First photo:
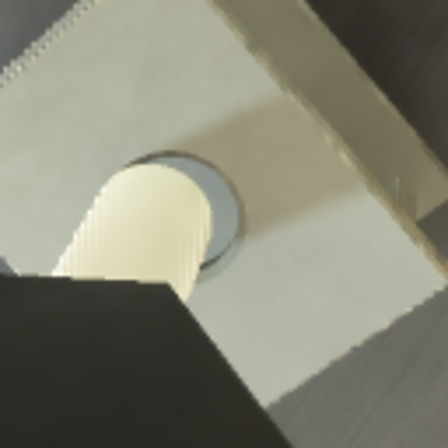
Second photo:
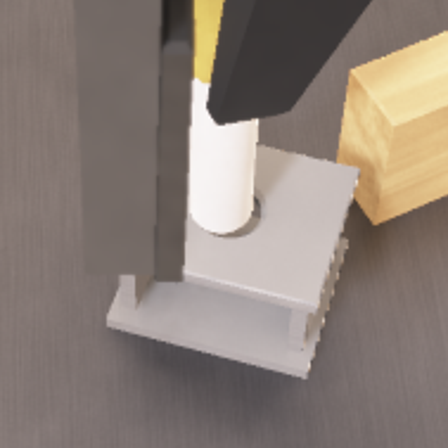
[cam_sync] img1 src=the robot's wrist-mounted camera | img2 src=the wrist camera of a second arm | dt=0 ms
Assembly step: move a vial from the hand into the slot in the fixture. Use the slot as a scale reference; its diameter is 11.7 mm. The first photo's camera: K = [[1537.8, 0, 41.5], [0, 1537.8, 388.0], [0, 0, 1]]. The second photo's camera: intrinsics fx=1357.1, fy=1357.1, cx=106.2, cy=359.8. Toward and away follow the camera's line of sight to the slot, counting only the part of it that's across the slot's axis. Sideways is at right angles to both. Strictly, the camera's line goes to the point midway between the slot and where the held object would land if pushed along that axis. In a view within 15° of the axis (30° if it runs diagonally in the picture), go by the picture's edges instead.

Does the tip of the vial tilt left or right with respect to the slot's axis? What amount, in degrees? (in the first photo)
0°
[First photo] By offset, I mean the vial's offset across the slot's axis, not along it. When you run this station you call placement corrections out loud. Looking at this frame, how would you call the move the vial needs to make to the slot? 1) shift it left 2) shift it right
2
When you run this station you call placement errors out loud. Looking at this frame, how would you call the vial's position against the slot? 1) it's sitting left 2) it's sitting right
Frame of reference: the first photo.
1
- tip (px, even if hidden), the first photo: [154, 217]
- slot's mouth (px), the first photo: [173, 220]
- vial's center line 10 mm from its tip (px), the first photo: [133, 260]
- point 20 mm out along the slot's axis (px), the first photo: [131, 313]
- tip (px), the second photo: [221, 210]
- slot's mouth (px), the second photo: [230, 208]
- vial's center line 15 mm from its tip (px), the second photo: [222, 157]
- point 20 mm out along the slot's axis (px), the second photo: [233, 136]
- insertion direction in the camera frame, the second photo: [0.05, 0.51, 0.86]
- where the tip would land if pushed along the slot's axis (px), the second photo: [221, 211]
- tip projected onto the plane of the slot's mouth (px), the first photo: [154, 216]
